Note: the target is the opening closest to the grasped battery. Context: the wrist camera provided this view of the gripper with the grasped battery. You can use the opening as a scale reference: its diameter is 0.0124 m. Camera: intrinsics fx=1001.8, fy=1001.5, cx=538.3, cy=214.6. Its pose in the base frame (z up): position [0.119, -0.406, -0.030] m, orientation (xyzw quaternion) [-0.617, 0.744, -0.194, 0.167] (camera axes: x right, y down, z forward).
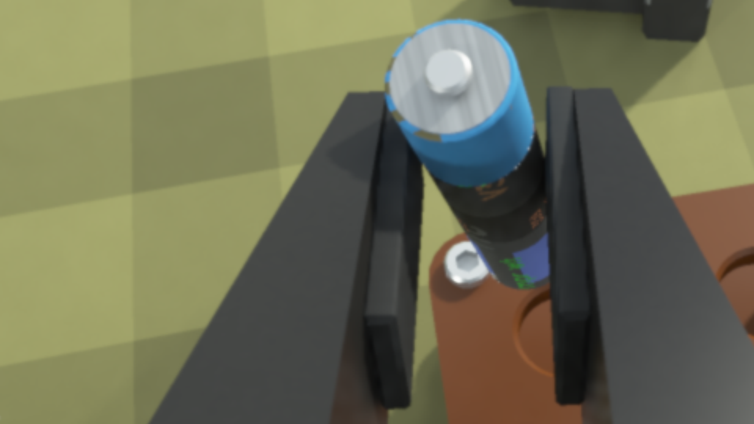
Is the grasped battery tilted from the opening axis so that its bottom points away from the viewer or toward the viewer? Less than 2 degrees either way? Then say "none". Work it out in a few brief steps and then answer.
Bottom at [526, 247]
30 mm back along its center line: [481, 148]
If it were straight, that would be at [519, 96]
The difference has a component of 47.9 px toward the viewer
At about 9.03 px/mm, that's 47.9 / 9.03 = 5.3 mm
Its top leans asin(5.3 / 30) = 10° that way, so its bottom points away from the viewer
Final answer: Away

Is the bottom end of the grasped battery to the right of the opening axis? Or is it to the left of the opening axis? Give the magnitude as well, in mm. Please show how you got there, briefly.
Bottom at [526, 247], opening at [565, 327]
Gap along the axis ≈ 13.7 mm
Pushed straight in, it lands at [528, 296]
Its miss has a component of 37.7 px to the left
Scale that way ≈ 7.76 px/mm
Offset = 37.7 / 7.76 = 4.9 mm
Final answer: Left, 4.9 mm

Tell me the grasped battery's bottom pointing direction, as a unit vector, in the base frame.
[0.15, -0.14, -0.98]

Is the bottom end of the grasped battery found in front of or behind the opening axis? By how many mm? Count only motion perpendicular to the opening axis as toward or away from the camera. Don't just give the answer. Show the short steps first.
Bottom at [526, 247], opening at [565, 327]
Gap along the axis ≈ 13.7 mm
Pushed straight in, it lands at [528, 296]
Its miss has a component of 31.1 px away from the viewer
Scale that way ≈ 7.11 px/mm
Offset = 31.1 / 7.11 = 4.4 mm
Final answer: Behind, 4.4 mm

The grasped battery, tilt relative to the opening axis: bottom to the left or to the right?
Right
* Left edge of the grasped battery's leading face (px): [484, 249]
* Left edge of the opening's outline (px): [517, 327]
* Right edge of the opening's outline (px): [614, 327]
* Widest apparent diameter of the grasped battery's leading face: 85 px
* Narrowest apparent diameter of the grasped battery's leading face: 80 px
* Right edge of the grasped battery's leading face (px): [568, 246]
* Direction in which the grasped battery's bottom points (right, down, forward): [0.12, 0.33, 0.94]
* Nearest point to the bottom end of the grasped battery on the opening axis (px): [567, 281]
